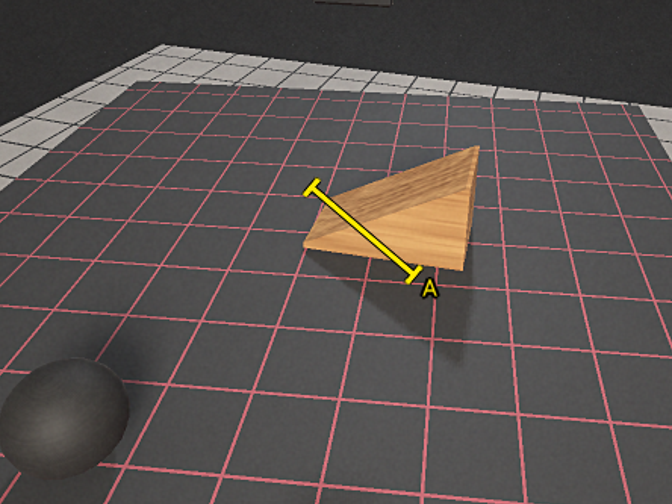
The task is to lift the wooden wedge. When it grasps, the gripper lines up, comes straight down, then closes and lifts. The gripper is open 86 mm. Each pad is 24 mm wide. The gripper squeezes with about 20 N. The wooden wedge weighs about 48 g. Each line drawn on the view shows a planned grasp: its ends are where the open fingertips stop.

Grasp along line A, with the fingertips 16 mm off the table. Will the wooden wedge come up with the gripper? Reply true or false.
false
